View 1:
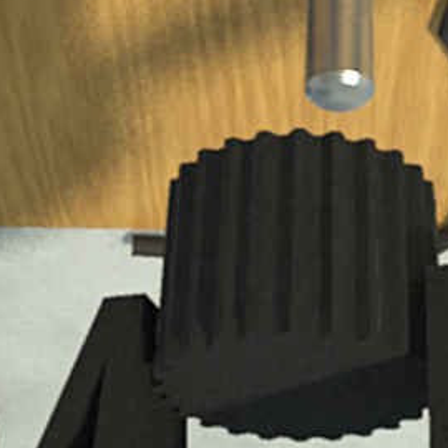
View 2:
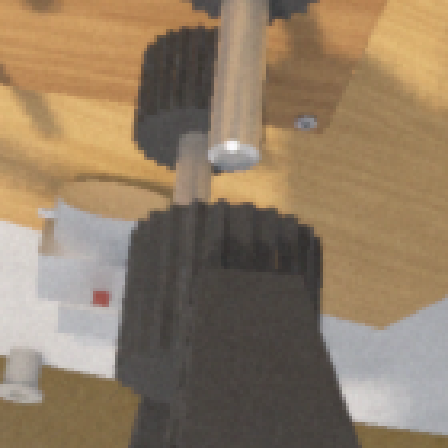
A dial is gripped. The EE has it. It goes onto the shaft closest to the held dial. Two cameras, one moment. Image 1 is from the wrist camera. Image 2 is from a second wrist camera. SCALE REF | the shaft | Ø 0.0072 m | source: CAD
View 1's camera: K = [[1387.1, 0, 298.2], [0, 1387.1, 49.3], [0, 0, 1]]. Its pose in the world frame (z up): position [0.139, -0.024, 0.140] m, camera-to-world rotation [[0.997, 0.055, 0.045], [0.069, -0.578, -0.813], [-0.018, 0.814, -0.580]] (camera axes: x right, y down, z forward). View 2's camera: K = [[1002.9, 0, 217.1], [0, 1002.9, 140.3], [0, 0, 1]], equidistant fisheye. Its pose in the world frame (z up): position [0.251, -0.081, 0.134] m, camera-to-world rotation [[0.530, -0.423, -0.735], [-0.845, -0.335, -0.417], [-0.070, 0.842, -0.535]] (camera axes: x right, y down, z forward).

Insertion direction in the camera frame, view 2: [0.07, -0.84, 0.54]

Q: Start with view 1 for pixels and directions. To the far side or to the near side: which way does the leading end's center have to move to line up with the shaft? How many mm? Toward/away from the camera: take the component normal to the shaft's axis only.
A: 1.6 mm to the near side

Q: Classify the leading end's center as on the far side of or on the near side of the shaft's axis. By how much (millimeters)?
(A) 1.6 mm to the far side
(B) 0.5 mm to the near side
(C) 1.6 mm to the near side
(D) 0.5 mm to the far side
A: A
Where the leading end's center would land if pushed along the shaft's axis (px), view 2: x=231, y=175
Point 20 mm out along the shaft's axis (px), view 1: x=339, y=276
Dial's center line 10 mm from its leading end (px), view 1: x=299, y=292
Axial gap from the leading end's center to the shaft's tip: 11.0 mm
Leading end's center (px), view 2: x=226, y=245
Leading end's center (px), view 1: x=301, y=199

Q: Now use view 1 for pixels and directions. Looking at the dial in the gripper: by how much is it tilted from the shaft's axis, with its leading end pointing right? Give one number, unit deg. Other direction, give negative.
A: 0
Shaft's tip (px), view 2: x=234, y=161
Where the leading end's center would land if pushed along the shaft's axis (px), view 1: x=303, y=105
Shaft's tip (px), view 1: x=339, y=97
